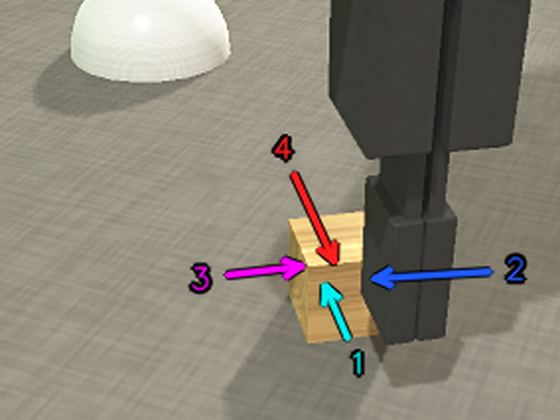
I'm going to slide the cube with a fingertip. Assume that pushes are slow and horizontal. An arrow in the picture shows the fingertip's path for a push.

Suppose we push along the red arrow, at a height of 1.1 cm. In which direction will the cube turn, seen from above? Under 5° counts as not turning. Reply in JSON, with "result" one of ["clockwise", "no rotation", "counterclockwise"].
{"result": "no rotation"}
